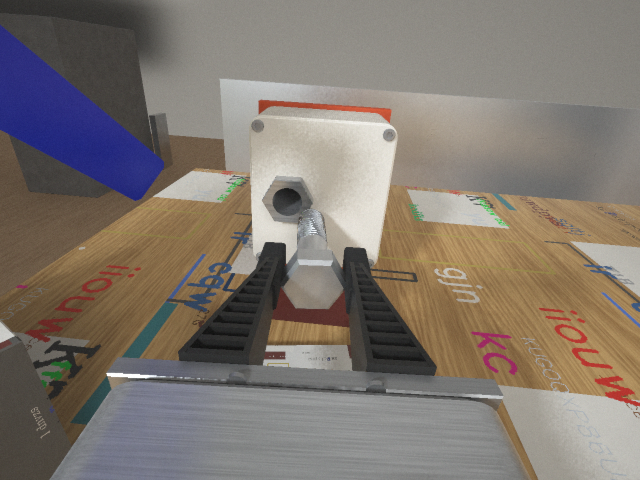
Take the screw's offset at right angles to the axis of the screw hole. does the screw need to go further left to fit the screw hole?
yes
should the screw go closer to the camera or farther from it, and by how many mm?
closer to the camera, 8 mm
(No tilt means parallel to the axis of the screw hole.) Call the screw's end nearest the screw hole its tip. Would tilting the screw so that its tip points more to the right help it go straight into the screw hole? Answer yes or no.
yes
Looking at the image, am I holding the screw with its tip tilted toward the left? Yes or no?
Yes
